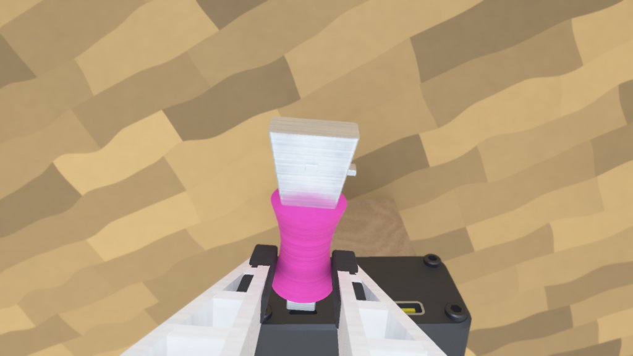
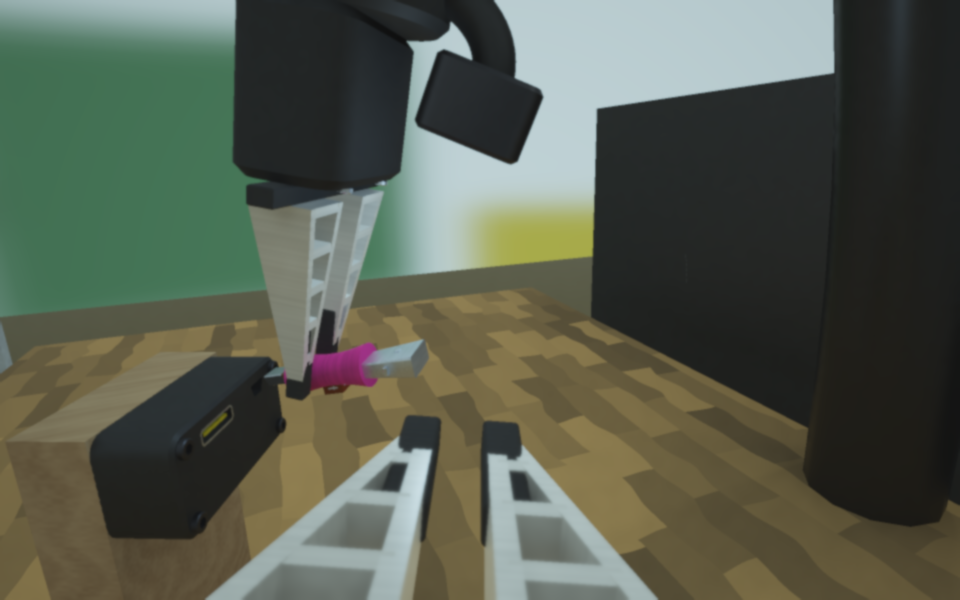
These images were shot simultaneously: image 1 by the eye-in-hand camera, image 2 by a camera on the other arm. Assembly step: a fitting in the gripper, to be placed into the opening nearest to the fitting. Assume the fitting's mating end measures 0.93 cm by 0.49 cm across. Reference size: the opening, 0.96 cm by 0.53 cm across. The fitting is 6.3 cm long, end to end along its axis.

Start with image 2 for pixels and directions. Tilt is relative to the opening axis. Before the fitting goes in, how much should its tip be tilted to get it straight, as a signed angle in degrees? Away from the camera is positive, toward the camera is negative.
-10°
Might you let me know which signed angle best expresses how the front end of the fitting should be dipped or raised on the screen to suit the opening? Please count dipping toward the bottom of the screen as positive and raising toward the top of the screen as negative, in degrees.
-6°
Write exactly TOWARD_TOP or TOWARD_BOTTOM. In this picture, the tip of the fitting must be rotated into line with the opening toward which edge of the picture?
TOWARD_TOP
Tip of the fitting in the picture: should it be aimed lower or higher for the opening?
higher
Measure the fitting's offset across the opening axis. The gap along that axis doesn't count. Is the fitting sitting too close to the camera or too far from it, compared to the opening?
Too close
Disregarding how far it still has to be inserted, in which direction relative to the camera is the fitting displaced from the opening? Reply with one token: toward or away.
toward
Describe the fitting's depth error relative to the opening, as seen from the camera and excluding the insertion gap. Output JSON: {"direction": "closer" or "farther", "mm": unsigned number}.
{"direction": "closer", "mm": 1.5}
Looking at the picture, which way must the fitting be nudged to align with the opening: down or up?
Down
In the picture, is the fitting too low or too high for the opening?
It's too high in the picture.
